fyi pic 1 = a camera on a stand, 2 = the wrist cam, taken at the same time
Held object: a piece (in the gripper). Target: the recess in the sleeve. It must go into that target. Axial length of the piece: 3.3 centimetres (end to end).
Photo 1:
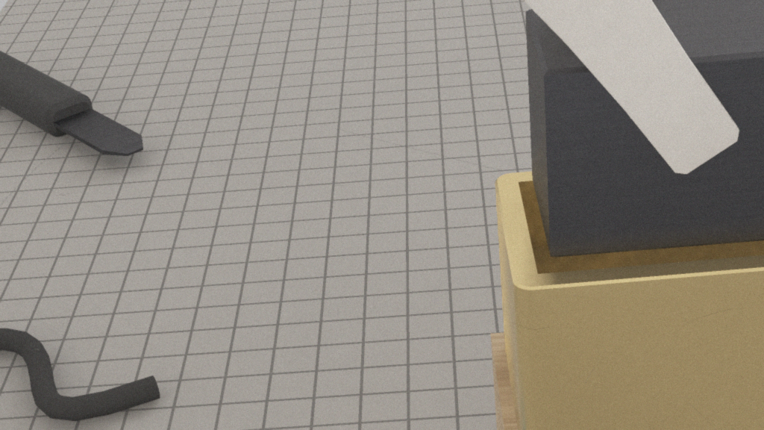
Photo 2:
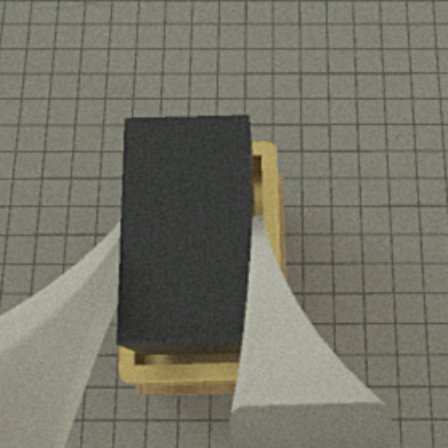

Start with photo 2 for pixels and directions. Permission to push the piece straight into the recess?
Yes. It's lined up and straight, so push it straight in.
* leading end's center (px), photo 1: (687, 207)
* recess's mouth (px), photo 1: (688, 211)
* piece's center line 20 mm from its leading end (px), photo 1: (689, 100)
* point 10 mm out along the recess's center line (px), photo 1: (689, 159)
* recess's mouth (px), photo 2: (200, 255)
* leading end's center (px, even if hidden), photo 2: (201, 255)
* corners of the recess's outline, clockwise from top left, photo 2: (139, 157), (261, 154), (266, 362), (134, 365)
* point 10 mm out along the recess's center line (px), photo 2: (196, 247)
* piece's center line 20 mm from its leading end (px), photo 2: (192, 237)
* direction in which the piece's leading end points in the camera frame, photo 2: [0.00, 0.28, 0.96]
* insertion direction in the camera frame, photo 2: [0.00, 0.27, 0.96]
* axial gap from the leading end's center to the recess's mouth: 1 mm
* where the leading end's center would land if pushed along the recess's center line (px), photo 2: (201, 256)
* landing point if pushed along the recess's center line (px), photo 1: (687, 212)
